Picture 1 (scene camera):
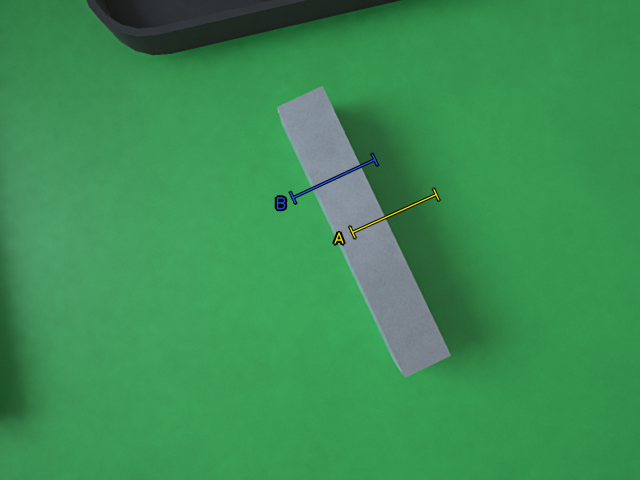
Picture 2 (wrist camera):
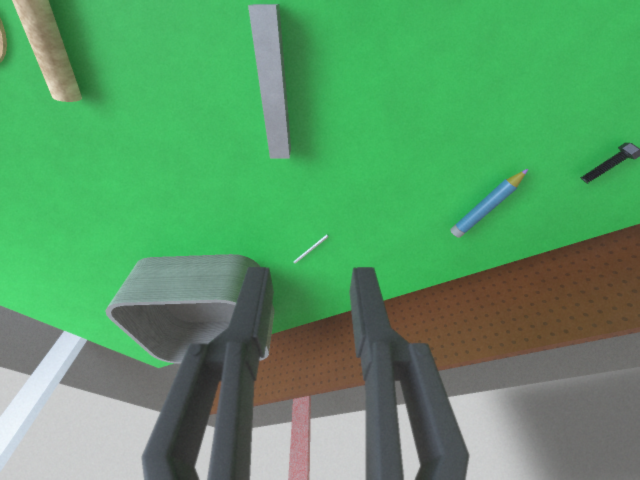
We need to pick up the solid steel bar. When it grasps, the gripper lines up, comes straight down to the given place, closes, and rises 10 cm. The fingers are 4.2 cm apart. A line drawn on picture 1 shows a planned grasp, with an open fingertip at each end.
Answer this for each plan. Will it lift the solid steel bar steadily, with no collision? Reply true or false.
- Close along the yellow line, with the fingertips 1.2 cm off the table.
false
